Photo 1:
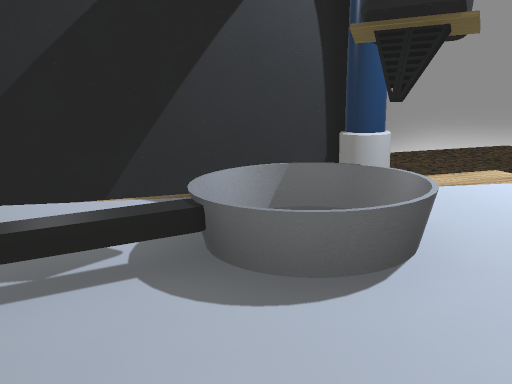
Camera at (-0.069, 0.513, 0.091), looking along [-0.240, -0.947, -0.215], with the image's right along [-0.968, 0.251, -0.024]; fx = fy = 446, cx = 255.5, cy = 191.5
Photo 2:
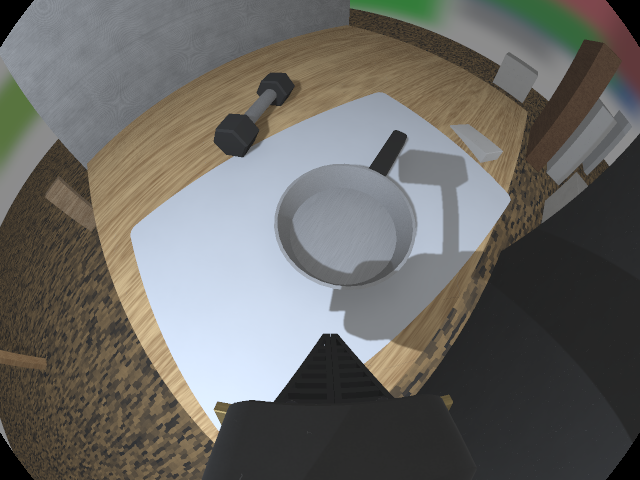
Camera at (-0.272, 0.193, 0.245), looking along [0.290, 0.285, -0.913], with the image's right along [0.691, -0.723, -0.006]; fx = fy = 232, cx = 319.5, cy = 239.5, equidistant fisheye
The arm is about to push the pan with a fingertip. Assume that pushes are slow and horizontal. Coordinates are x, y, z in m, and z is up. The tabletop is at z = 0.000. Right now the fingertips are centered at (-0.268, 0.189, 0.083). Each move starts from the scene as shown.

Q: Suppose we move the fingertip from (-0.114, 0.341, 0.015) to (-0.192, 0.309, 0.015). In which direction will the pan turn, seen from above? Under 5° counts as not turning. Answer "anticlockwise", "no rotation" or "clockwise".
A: anticlockwise

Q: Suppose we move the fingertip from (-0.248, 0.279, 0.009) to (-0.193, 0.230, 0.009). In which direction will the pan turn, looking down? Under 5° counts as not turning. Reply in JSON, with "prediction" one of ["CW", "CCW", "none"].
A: {"prediction": "CCW"}

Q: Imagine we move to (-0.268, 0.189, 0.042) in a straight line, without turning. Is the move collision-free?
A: Yes

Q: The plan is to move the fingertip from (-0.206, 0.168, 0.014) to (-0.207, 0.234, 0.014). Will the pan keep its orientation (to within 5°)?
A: No
